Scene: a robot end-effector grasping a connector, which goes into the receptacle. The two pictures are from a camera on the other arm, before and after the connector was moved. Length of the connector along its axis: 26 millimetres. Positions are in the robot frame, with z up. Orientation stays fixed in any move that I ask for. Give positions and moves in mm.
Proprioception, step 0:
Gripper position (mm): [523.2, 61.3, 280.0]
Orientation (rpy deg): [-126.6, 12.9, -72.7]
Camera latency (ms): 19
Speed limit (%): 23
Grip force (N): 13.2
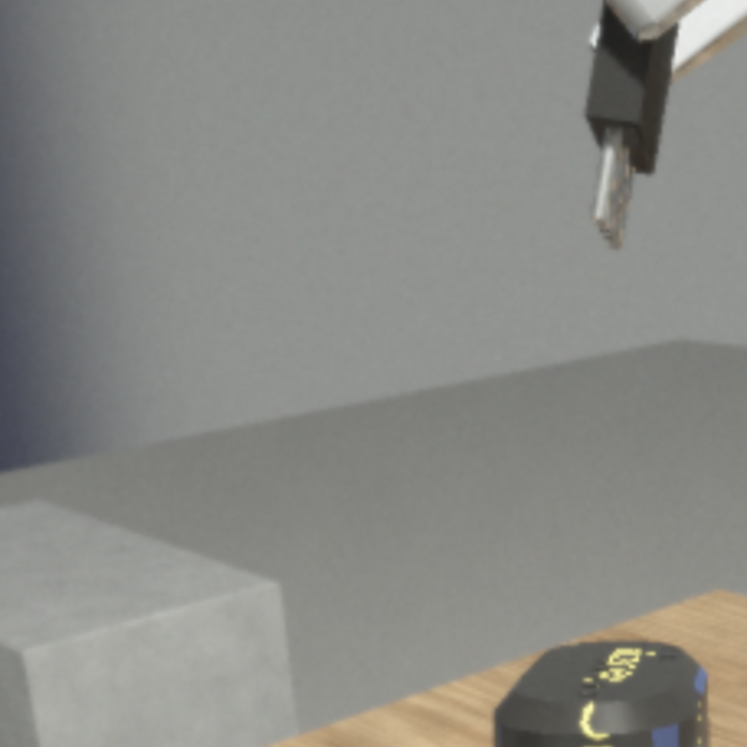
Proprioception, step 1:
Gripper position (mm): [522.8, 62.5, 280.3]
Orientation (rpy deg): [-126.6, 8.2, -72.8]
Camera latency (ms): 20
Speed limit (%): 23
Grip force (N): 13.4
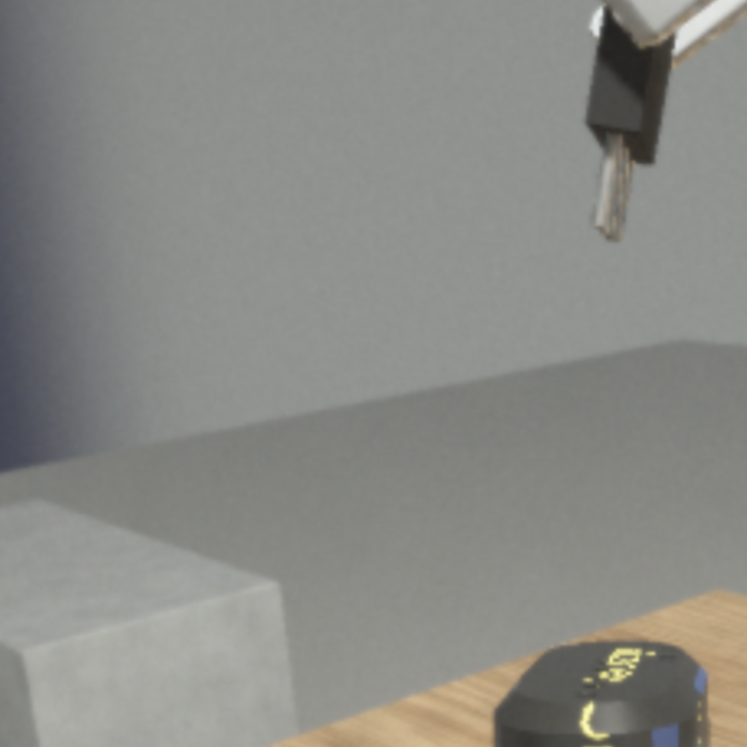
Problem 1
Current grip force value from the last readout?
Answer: 13.4 N

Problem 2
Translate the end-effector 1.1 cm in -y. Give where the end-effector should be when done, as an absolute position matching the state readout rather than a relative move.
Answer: [522.8, 51.5, 280.3]
